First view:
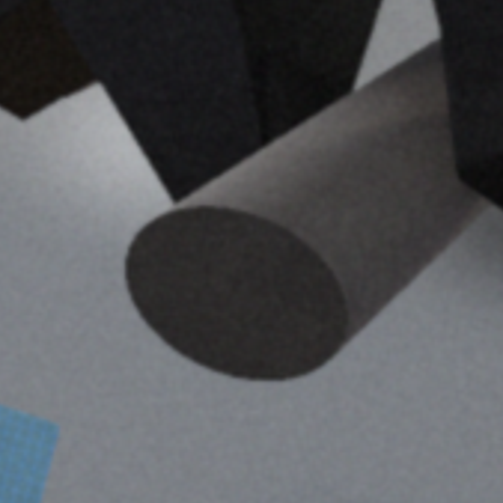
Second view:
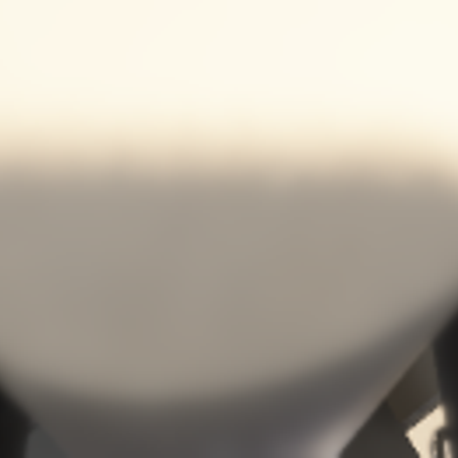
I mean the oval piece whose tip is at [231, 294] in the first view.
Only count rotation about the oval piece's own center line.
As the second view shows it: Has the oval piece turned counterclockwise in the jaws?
Yes
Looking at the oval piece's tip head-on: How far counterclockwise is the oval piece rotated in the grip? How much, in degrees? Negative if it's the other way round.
-31
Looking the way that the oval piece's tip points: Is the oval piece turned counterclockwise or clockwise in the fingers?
Counterclockwise
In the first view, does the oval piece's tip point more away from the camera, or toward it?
Toward
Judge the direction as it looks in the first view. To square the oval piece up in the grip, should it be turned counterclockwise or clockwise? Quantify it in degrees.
31° counterclockwise
